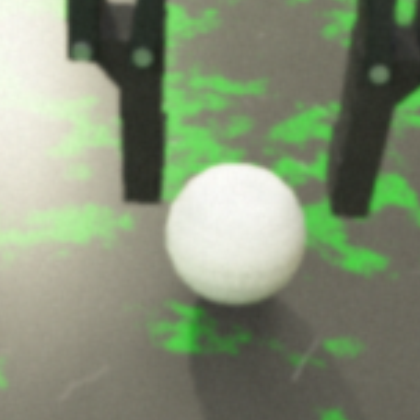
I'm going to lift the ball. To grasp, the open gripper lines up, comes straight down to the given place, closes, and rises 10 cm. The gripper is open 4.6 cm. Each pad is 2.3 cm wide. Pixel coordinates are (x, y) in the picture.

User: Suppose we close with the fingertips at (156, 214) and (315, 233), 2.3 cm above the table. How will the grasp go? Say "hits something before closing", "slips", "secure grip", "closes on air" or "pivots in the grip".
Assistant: secure grip
